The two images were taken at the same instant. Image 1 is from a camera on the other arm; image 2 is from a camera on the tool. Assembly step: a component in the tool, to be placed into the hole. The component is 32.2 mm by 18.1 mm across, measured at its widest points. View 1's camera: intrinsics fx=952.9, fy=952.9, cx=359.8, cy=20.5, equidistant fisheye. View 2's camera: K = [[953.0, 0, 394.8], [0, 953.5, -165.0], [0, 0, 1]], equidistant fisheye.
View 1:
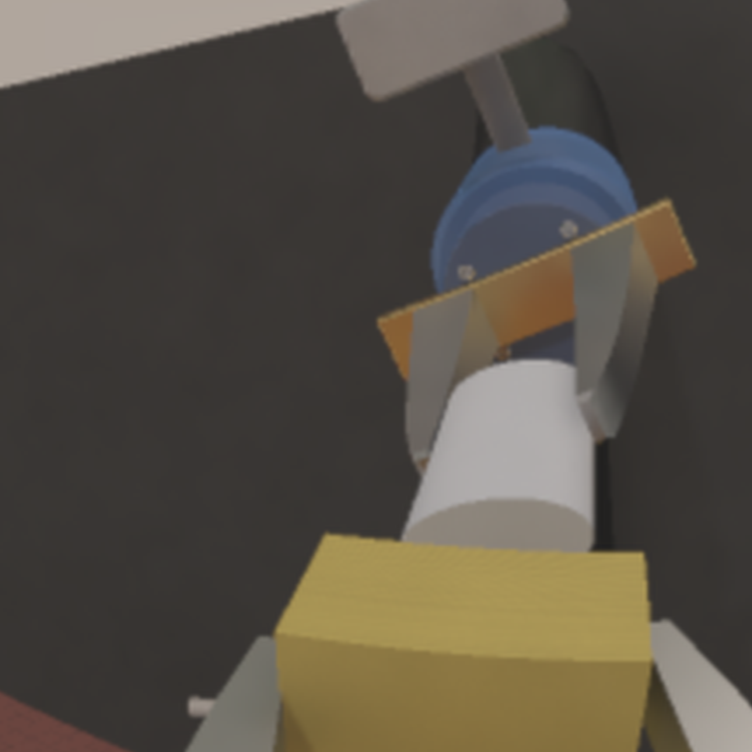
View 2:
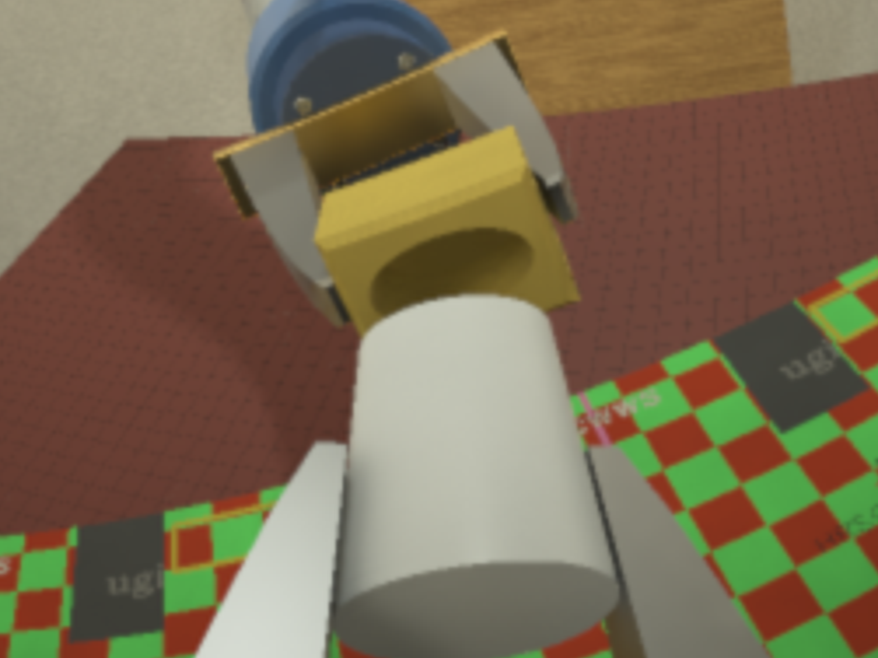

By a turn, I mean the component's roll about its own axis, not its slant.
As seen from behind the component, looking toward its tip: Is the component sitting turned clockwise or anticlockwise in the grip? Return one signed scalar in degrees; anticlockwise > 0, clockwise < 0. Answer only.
13
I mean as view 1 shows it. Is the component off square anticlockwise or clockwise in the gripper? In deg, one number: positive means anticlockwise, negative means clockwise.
-13
